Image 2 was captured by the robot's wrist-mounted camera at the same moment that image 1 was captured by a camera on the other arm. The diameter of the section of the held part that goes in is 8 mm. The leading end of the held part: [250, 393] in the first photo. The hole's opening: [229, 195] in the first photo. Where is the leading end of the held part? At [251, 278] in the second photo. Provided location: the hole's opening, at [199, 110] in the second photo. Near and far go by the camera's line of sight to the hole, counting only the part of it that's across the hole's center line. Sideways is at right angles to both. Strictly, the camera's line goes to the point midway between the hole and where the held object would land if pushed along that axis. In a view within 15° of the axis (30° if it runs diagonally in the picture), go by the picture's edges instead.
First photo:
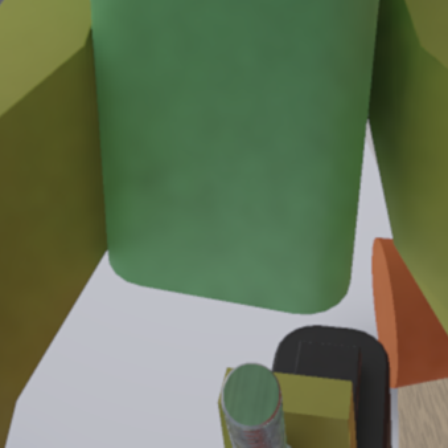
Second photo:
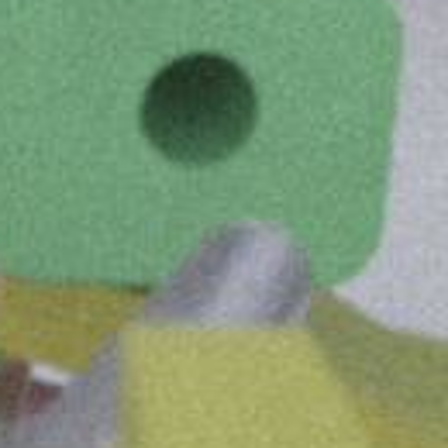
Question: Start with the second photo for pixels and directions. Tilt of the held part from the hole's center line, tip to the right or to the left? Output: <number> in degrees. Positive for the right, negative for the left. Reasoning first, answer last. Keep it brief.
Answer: Tip at [251, 278]
10 mm back along its center line: [210, 330]
If it were straight, that would be at [275, 334]
The difference has a component of 57.4 px to the left
At about 17.84 px/mm, that's 57.4 / 17.84 = 3.2 mm
Its tail end leans asin(3.2 / 10) = 19° that way, so its tip points to the right
=> 19
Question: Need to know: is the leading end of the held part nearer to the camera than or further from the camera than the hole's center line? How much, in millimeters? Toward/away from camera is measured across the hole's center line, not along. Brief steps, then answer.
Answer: The second photo: tip at [251, 278], hole at [199, 110]
The first photo: tip at [250, 393], hole at [229, 195]
Let g be the gap along the axis, d the offset away from the second photo's camera, and s the offset to the right in the second photo
s ≈ -1.5 mm
In the second photo it looks 10.7 mm out along the axis: 0.26 g + 0.96 d + 0.02 s = 10.7
In the first photo it looks 24.0 mm out along the axis: 0.77 g + 0.41 d + 0.49 s = 24.0
Solving: g = 30.6 mm, d = 2.9 mm
=> 2.9 mm further
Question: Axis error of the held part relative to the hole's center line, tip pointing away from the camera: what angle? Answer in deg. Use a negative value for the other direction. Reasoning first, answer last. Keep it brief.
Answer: Tip at [251, 278]
10 mm back along its center line: [210, 330]
If it were straight, that would be at [275, 334]
The difference has a component of 26.6 px nearer to the camera
At about 16.32 px/mm, that's 26.6 / 16.32 = 1.6 mm
Its tail end leans asin(1.6 / 10) = 9° that way, so its tip points further from the camera
=> 9
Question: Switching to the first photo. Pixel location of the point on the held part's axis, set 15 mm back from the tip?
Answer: [257, 429]
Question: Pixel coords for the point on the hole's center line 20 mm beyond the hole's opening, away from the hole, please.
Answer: [227, 327]
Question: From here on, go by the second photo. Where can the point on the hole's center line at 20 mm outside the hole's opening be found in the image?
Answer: [233, 182]
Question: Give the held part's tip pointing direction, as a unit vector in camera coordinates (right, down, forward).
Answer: [0.39, -0.35, 0.85]
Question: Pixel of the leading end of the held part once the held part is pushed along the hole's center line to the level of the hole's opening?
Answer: [195, 150]
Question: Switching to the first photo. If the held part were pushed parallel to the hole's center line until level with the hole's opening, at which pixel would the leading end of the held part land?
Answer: [257, 199]
